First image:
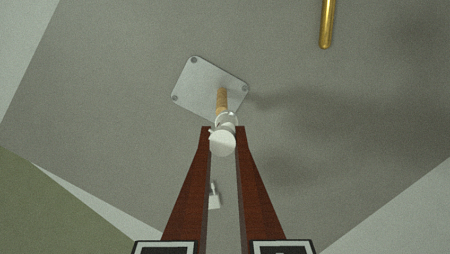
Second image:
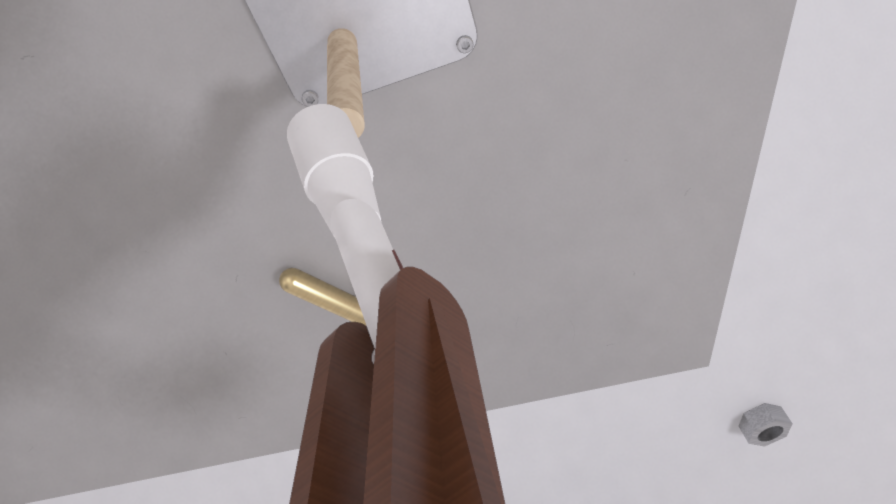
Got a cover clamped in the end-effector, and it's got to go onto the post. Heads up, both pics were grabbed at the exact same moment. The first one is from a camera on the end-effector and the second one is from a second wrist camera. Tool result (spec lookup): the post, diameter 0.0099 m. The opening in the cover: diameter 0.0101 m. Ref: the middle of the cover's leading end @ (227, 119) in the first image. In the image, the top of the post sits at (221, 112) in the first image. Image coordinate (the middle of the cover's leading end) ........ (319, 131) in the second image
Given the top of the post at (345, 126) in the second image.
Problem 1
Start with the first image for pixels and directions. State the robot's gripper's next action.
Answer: Swing the cover's back end 2.6 degrees to the right and 15.2 degrees away from the viewer, pivoting on its leading end. Shift the cover 4.4 mm to the left and 5.3 mm toward the viewer. Then guide it straight on.
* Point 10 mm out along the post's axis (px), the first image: (221, 117)
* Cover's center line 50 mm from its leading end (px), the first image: (224, 130)
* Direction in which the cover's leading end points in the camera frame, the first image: [0.04, -0.16, 0.99]
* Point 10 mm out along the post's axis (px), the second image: (346, 145)
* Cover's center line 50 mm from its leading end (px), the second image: (374, 271)
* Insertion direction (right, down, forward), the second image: [-0.15, -0.64, 0.76]
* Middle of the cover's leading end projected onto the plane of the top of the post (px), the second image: (319, 127)
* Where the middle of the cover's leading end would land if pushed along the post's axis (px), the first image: (227, 118)
